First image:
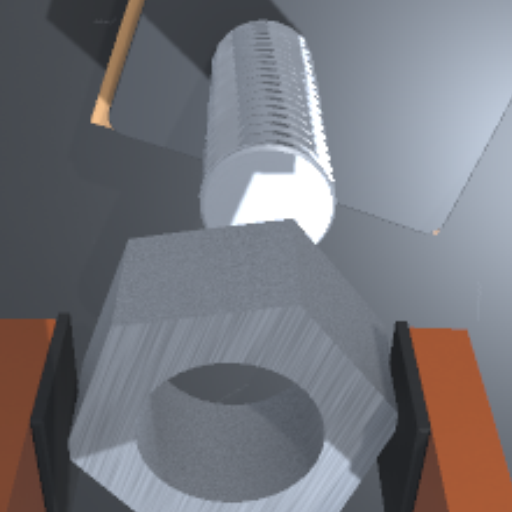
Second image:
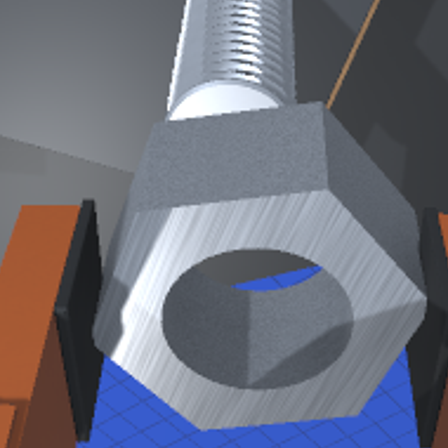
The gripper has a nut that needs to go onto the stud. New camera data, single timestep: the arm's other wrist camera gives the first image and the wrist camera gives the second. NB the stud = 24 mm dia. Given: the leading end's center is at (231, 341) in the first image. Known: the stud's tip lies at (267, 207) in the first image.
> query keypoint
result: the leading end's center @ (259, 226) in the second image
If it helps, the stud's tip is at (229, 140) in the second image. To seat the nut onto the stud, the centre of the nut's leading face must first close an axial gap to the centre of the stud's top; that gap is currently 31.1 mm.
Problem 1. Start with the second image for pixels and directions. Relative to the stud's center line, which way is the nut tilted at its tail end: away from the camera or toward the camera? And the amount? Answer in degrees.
0°
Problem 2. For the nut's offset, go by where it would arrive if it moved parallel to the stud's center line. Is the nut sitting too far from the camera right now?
No
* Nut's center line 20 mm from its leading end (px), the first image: (229, 435)
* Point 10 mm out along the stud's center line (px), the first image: (268, 237)
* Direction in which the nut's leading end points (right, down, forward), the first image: [-0.01, -0.64, 0.77]
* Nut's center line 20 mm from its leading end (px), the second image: (257, 321)
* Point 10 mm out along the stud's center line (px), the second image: (226, 172)
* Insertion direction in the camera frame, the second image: [-0.01, -0.64, 0.77]
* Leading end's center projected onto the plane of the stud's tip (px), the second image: (261, 115)
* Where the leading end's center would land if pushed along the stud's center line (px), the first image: (234, 232)
